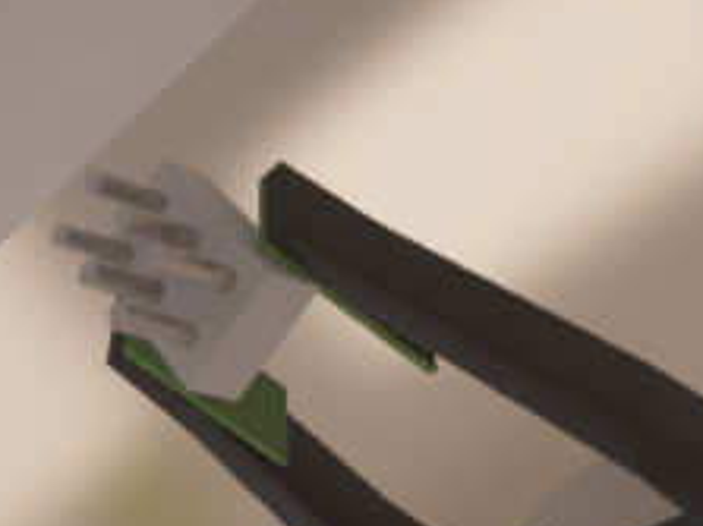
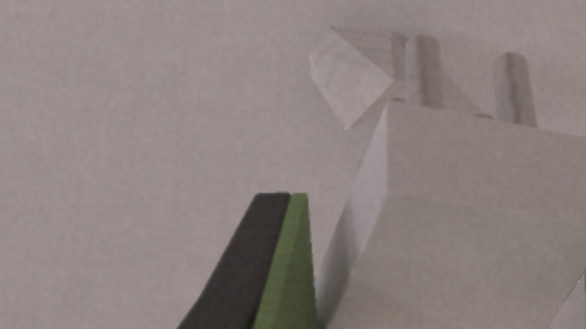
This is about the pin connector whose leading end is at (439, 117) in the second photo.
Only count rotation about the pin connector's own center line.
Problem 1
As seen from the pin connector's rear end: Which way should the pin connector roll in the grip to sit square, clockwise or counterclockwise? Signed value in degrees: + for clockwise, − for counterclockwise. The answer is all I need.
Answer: -19.4
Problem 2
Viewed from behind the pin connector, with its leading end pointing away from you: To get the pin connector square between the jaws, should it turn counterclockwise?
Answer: Yes
